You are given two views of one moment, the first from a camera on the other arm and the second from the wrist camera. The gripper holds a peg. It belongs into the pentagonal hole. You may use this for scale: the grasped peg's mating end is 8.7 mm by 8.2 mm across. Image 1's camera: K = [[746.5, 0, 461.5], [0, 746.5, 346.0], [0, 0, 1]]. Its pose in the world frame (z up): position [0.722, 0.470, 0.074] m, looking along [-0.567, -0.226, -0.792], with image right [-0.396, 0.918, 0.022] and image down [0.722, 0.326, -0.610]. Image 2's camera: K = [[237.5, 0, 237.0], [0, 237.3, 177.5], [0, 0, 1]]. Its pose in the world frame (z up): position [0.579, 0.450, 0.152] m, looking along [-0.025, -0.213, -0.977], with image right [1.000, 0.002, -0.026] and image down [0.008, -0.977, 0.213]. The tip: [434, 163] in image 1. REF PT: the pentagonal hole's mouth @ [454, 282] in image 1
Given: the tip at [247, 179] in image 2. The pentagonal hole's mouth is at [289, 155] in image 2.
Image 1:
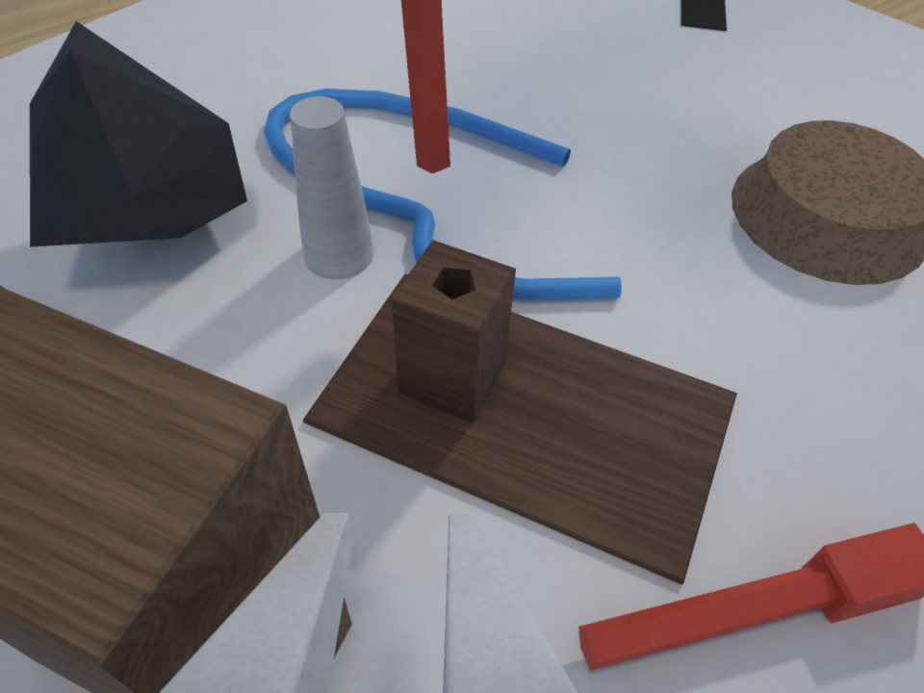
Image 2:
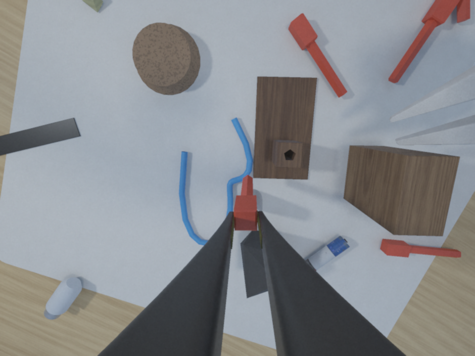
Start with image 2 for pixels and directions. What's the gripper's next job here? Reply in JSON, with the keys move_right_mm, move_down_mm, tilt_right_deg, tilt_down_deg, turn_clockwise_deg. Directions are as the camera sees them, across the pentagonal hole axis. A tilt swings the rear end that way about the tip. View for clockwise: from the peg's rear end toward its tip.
{"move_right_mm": 35.1, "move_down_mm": -21.1, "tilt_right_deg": 2, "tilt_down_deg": -4, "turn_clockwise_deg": 3}
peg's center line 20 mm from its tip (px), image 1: [428, 91]
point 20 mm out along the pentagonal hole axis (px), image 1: [456, 215]
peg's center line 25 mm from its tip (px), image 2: [247, 189]
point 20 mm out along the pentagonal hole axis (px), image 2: [294, 158]
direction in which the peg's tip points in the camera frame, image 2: [0.06, -0.28, 0.96]
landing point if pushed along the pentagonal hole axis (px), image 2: [247, 179]
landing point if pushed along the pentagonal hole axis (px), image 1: [434, 164]
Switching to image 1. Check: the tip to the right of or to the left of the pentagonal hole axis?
left
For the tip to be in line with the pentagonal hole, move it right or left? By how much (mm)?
right, 5.0 mm
